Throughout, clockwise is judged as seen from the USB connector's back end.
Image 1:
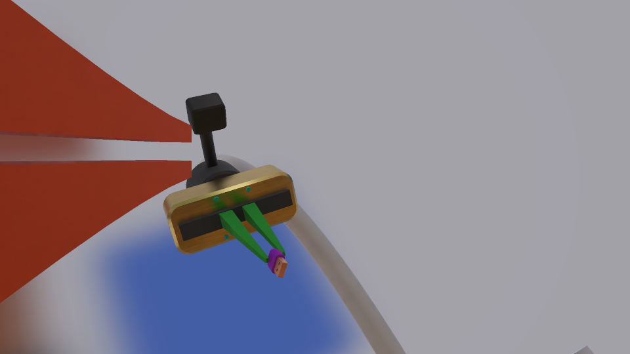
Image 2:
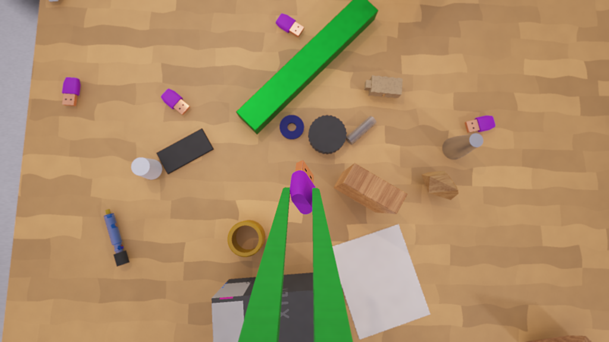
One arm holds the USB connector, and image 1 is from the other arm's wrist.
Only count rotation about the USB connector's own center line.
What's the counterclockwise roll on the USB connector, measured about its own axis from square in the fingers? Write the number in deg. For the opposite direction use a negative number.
31

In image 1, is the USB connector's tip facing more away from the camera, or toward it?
Toward
